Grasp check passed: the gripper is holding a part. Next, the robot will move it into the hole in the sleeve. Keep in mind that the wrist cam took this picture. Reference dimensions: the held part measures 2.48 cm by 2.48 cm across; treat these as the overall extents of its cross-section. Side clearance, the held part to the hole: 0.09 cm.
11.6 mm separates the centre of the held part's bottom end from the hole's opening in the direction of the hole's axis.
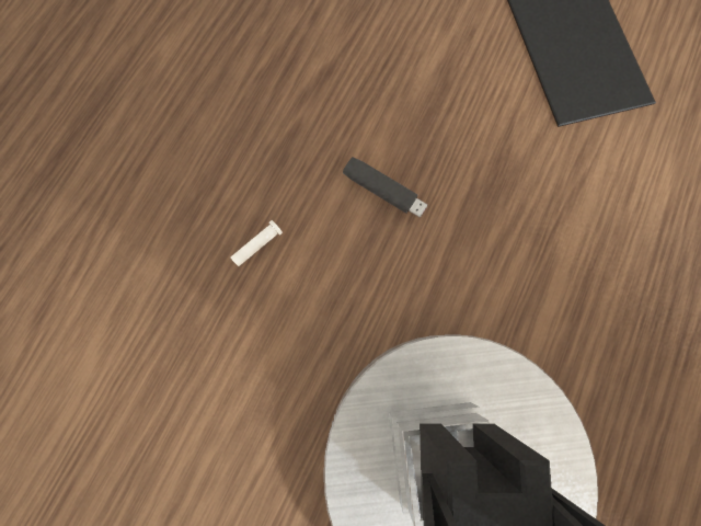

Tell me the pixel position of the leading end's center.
[457, 462]

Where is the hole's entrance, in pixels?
[452, 473]

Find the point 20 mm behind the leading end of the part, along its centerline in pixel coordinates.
[478, 488]

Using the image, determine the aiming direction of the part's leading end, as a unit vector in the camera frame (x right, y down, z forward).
[-0.01, 0.16, 0.99]

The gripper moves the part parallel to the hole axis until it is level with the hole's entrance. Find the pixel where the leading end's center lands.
[449, 452]

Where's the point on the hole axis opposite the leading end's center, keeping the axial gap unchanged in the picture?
[462, 485]

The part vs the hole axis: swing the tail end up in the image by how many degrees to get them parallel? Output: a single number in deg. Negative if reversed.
2.2

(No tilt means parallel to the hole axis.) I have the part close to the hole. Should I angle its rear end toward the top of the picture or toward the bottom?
Top

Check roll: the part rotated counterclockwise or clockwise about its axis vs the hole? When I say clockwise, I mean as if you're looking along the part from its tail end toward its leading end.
Clockwise

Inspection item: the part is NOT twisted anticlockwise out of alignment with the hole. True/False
True

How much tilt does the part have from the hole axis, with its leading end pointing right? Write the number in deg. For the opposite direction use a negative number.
-0.4

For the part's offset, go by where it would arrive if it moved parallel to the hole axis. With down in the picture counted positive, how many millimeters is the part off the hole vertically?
-6.7 mm

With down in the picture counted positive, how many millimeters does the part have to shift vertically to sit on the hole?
6.7 mm
